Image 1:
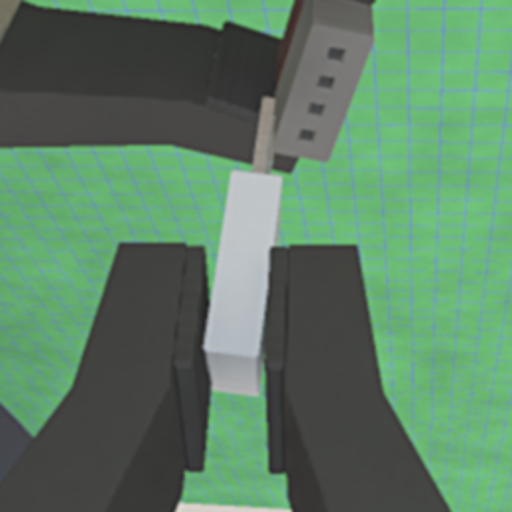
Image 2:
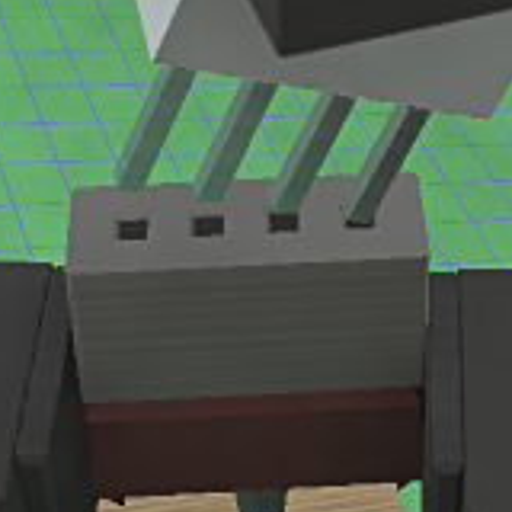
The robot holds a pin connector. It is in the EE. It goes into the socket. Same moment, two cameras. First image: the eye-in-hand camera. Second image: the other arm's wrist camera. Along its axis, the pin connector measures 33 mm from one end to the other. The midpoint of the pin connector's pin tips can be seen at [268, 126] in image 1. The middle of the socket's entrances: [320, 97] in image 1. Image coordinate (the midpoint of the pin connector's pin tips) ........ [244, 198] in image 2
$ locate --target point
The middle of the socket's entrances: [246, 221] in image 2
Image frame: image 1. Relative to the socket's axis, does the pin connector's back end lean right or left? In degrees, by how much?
5° left
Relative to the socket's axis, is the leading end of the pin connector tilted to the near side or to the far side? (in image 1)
near side
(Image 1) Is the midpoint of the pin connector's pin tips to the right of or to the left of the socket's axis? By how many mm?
7 mm left
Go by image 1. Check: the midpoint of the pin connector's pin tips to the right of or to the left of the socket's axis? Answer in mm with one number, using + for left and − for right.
7
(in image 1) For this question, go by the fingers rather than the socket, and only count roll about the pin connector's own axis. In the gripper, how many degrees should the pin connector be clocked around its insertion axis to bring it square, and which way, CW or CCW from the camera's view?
2° CCW
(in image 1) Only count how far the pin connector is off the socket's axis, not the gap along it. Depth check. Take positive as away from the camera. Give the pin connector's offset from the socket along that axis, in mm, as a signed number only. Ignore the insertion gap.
-2
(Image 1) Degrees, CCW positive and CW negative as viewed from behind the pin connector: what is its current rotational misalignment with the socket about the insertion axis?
11°
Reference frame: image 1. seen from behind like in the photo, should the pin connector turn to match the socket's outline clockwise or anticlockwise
clockwise
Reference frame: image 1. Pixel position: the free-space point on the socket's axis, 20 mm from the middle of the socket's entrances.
[321, 200]
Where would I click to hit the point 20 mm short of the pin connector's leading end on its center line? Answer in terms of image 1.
[248, 271]
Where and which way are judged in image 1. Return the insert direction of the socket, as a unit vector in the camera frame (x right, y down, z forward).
[0.03, -0.63, 0.77]
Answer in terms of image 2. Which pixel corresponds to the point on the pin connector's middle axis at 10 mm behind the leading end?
[306, 75]
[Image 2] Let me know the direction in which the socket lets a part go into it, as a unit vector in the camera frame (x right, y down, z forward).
[0.02, 0.82, 0.57]
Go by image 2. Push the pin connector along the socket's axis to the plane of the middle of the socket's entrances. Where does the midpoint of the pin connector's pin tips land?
[249, 296]
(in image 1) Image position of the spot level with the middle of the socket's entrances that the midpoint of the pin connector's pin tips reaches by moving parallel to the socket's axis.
[270, 87]
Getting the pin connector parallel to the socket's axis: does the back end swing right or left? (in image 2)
left
